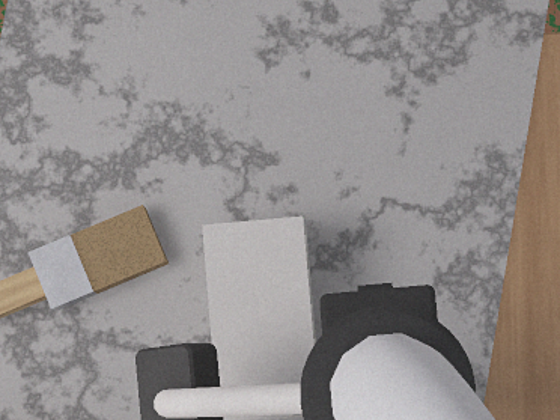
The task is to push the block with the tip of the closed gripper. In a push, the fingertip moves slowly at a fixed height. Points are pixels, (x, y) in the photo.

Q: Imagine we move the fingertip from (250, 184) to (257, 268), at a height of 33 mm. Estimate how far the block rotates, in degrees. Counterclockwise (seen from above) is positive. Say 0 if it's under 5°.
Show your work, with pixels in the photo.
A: In the photo, it goes mostly down.
The center of mass is at (263, 321).
The push's line passes through the center of mass.
Pushing down, through the center of mass, slides it with almost no turn.
Answer: 0
